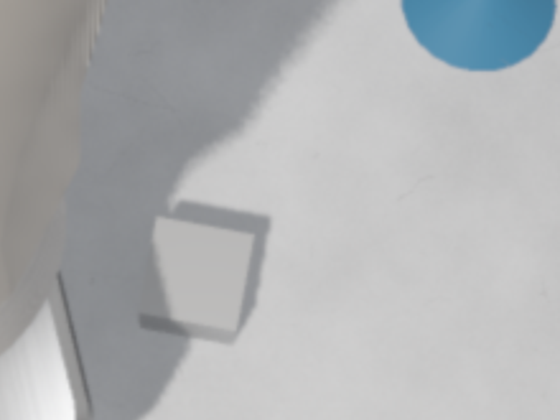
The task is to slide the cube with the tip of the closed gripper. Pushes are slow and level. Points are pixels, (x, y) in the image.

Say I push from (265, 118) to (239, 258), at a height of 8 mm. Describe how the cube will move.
It slides, and turns clockwise by about 55° (seen from above).
